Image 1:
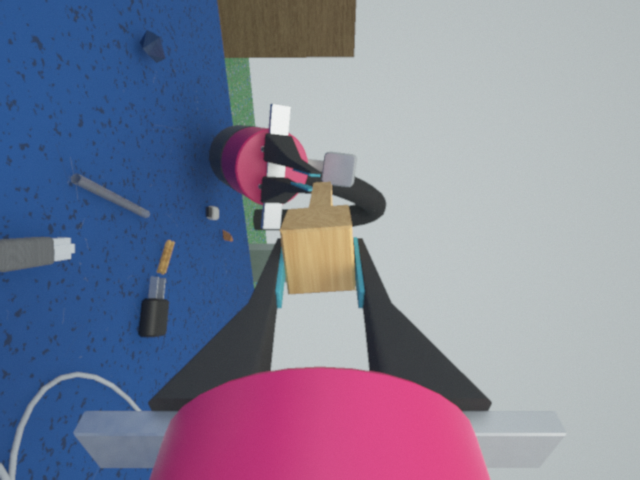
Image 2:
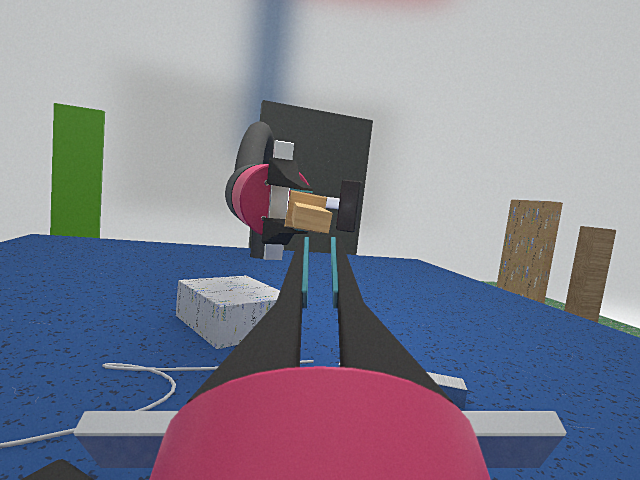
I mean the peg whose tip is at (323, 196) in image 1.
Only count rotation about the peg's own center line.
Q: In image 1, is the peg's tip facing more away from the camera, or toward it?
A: Away
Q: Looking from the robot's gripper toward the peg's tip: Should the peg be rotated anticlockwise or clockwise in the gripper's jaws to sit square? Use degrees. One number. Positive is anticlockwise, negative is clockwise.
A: -5
